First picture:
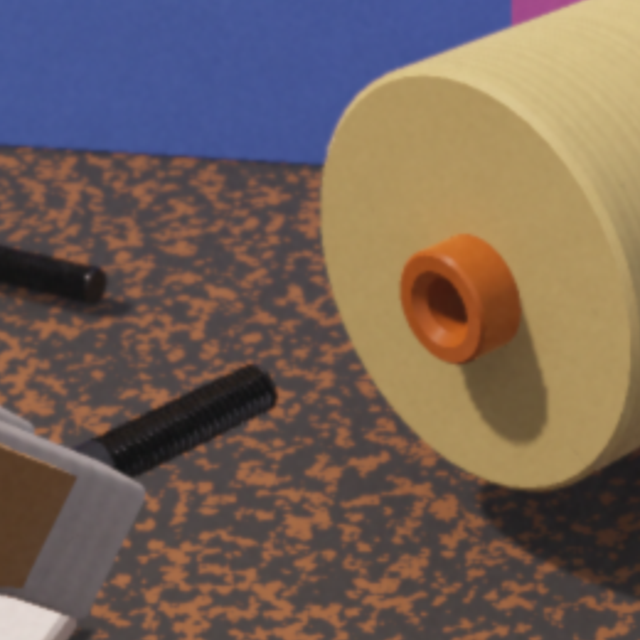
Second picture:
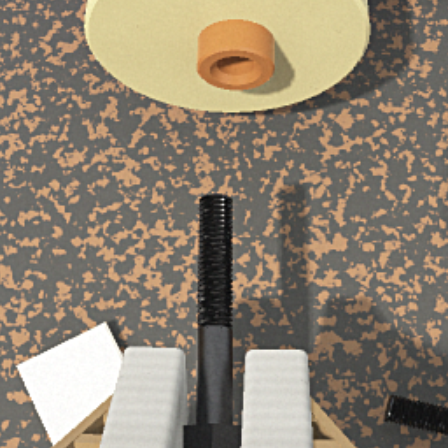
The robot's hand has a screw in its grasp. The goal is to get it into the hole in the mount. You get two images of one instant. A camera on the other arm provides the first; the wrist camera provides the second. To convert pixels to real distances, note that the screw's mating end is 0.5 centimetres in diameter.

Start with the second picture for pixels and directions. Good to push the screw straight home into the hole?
Not yet. Move the screw 2.5 mm right and 1.3 mm towards the camera. Then push it straight in.
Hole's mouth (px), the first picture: [439, 309]
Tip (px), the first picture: [261, 386]
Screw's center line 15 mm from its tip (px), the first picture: [136, 446]
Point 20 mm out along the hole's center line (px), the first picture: [287, 380]
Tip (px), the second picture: [215, 199]
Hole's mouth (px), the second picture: [235, 71]
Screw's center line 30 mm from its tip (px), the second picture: [214, 409]
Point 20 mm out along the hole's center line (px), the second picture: [233, 189]
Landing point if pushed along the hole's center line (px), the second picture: [219, 75]
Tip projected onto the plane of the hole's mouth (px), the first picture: [421, 312]

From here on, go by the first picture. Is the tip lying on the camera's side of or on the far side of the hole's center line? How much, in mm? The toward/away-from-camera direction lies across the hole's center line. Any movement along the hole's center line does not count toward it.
Far side, 2.7 mm

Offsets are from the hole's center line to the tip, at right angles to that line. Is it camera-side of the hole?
No.
